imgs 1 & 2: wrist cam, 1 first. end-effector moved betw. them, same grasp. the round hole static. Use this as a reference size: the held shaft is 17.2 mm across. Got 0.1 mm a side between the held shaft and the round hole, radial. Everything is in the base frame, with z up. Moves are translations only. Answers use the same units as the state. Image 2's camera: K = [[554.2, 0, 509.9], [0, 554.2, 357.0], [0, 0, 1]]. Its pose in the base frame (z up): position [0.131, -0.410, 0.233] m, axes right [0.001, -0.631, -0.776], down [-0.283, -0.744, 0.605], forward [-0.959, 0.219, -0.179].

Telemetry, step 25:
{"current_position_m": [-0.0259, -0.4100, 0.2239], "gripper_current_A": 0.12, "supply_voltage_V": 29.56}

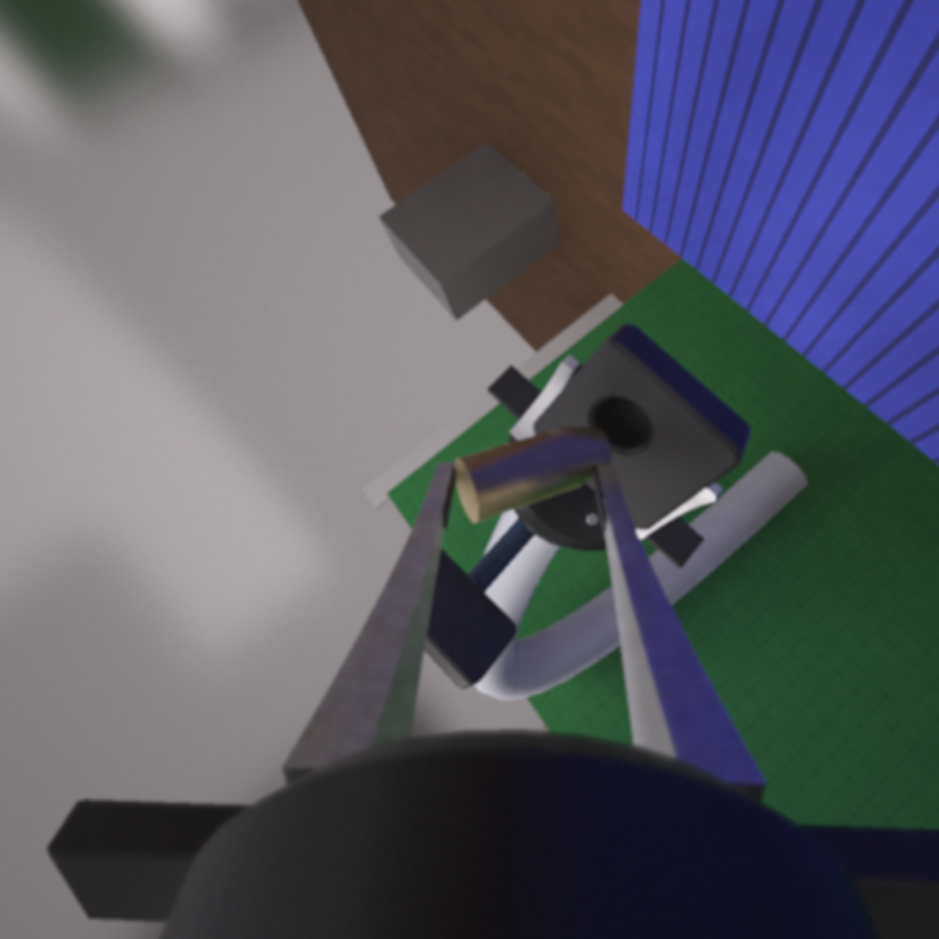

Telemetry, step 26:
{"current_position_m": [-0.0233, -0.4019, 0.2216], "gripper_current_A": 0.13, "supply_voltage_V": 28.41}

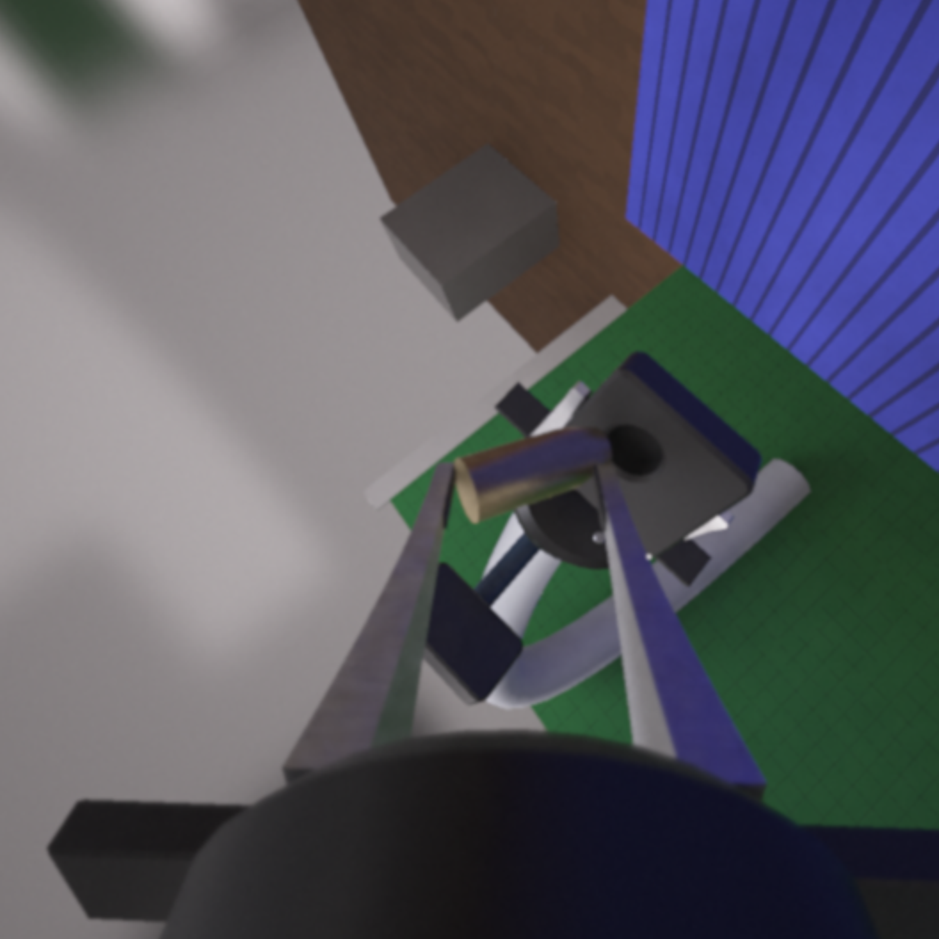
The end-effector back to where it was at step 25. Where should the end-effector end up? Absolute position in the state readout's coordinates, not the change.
[-0.0259, -0.4100, 0.2239]
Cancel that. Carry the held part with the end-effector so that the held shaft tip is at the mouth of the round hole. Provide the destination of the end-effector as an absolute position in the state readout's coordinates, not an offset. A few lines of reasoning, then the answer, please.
Now at [-0.0233, -0.4019, 0.2216]
Move by [-0.0036, -0.0073, -0.0067]
x: -0.0233 - 0.0036 = -0.0269
y: -0.4019 - 0.0073 = -0.4092
z: 0.2216 - 0.0067 = 0.2149
=> [-0.0269, -0.4092, 0.2149]
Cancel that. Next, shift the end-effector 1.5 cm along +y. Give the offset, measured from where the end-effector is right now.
[0.0000, 0.0150, 0.0000]
